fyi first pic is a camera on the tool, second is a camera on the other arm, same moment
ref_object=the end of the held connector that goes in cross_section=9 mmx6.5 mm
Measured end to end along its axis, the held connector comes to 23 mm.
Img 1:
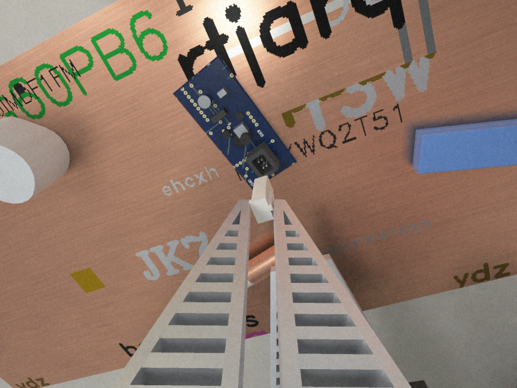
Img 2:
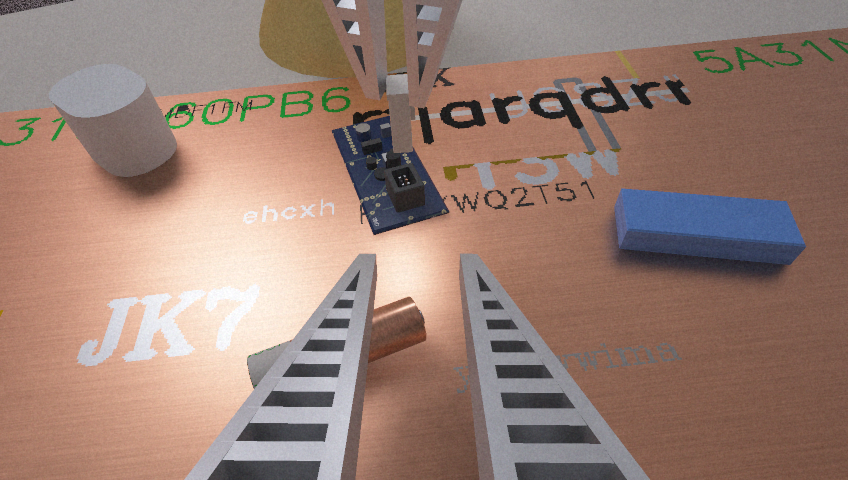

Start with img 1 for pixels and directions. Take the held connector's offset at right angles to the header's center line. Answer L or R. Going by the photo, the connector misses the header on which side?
R

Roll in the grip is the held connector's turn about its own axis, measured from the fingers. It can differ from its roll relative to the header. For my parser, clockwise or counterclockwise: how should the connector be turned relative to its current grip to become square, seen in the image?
clockwise

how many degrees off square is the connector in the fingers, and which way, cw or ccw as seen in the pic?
20.1° ccw

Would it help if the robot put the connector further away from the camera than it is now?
No

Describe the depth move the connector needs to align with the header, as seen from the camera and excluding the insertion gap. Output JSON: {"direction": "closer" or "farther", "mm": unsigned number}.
{"direction": "closer", "mm": 2.4}

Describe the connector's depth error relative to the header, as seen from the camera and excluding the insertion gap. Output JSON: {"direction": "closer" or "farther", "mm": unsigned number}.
{"direction": "farther", "mm": 2.4}

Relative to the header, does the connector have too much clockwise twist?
Yes.
